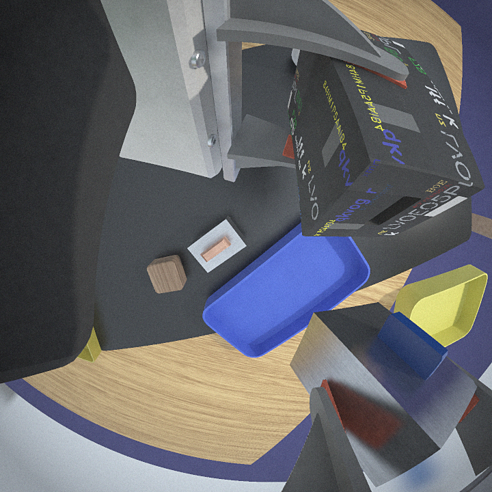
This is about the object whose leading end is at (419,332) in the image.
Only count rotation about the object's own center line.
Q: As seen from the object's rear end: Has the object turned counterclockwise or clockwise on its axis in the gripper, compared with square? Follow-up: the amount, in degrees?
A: 19.6° clockwise
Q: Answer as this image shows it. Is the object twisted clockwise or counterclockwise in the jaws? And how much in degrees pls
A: 19.6° counterclockwise
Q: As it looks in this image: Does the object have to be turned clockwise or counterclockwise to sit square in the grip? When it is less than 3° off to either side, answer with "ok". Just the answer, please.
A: Clockwise
